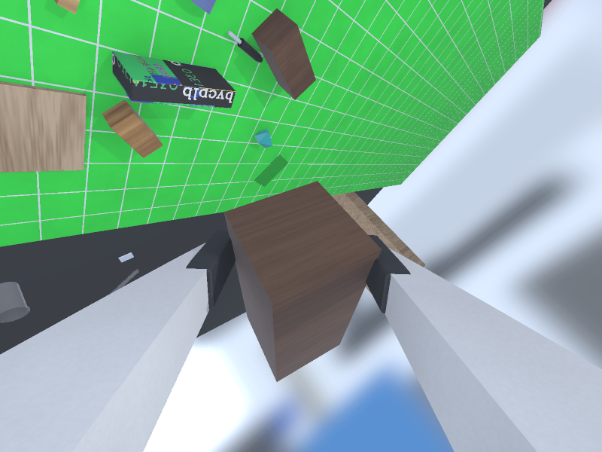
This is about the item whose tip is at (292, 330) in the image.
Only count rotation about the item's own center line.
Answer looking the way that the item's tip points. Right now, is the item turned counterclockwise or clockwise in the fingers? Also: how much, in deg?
29 degrees counterclockwise
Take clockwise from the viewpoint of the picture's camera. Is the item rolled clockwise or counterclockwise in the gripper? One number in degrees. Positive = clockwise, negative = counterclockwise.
-29
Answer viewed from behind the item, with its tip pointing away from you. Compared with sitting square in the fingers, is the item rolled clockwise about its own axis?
no
